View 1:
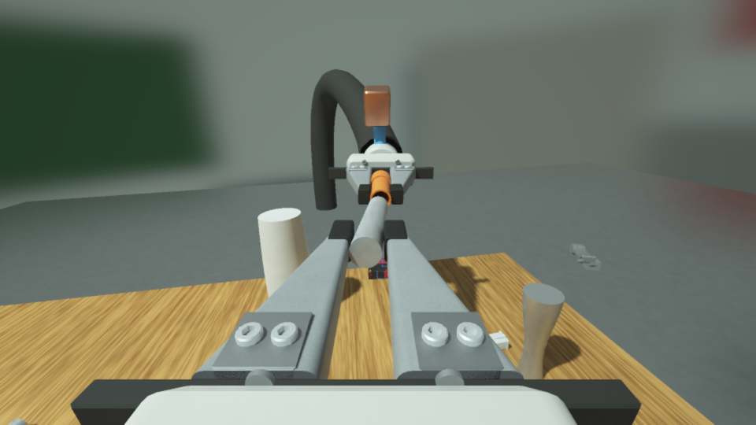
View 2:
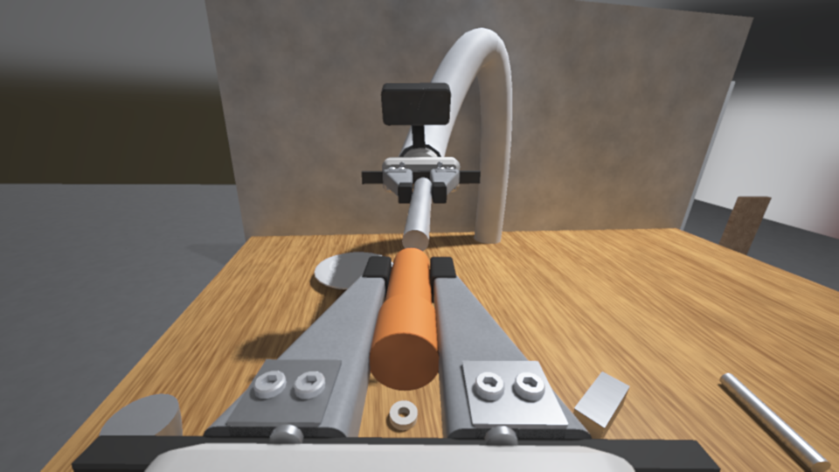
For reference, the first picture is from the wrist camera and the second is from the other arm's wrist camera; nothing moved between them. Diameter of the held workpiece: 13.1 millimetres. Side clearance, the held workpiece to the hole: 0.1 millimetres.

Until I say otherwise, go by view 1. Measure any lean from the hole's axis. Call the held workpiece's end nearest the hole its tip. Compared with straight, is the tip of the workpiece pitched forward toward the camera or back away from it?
The tip is pitched back away from the camera.
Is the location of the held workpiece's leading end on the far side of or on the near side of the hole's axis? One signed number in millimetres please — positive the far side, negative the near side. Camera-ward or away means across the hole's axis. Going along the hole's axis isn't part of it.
-2
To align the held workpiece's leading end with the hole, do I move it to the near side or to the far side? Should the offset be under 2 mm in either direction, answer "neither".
far side
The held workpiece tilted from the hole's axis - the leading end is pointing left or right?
right
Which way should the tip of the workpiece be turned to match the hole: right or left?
Left
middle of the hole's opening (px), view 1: [380, 199]
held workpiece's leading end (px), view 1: [378, 206]
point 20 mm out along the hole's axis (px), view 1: [380, 208]
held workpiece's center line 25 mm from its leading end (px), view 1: [375, 214]
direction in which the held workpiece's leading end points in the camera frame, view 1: [0.06, -0.23, 0.97]
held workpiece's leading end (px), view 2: [415, 241]
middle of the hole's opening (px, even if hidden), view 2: [411, 264]
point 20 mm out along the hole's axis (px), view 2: [412, 247]
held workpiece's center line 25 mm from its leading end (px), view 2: [418, 220]
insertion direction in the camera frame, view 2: [-0.01, 0.34, -0.94]
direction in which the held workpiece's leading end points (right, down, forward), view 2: [-0.05, 0.45, -0.89]
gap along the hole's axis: 22 mm
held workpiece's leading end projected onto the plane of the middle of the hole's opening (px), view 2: [414, 259]
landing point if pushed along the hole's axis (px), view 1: [378, 196]
